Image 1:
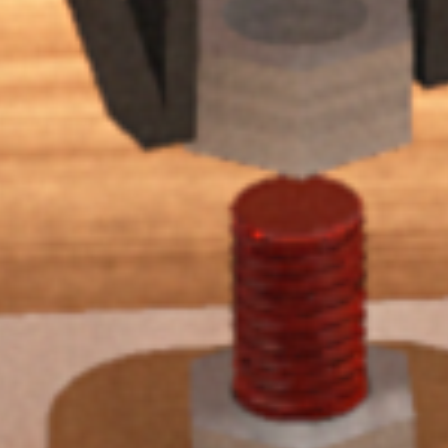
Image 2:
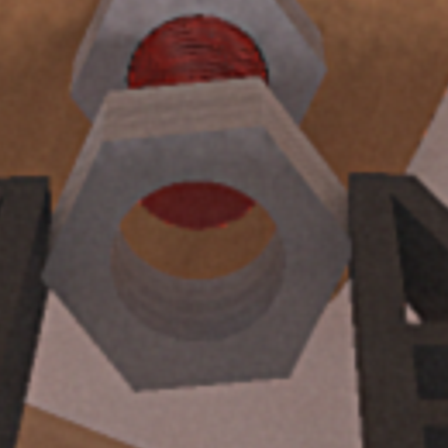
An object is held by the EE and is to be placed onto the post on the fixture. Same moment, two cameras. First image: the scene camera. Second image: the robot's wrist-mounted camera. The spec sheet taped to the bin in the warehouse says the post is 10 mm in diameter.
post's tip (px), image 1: x=297, y=202
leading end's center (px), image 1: x=296, y=120
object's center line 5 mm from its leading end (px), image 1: x=295, y=57
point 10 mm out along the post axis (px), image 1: x=295, y=79
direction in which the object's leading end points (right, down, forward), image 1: [-0.04, 0.89, 0.45]
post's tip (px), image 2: x=197, y=164
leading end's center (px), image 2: x=197, y=204
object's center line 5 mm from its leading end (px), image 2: x=197, y=237
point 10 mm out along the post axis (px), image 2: x=197, y=227
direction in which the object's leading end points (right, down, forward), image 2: [0.02, -0.29, 0.96]
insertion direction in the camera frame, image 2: [0.02, -0.29, 0.96]
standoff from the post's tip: 0.007 m
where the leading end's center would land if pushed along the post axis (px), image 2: x=197, y=162
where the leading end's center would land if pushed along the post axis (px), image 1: x=297, y=203
